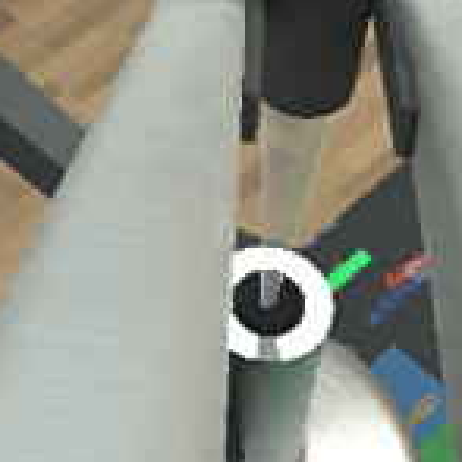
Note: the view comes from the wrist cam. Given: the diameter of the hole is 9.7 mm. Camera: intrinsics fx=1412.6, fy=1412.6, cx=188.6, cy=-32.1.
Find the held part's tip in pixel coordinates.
(267, 303)

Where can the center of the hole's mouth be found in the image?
(268, 302)

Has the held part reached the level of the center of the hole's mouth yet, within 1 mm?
Yes

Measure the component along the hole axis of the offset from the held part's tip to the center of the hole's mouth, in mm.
0.4 mm

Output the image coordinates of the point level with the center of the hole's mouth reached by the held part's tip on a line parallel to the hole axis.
(266, 304)

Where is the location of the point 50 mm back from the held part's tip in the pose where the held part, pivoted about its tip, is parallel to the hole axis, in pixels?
(309, 43)

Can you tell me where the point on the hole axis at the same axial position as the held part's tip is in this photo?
(268, 301)

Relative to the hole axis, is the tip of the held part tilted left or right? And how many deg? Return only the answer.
0 degrees

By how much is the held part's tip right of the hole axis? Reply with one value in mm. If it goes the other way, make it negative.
-0.1

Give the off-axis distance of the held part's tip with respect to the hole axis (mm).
0.3 mm
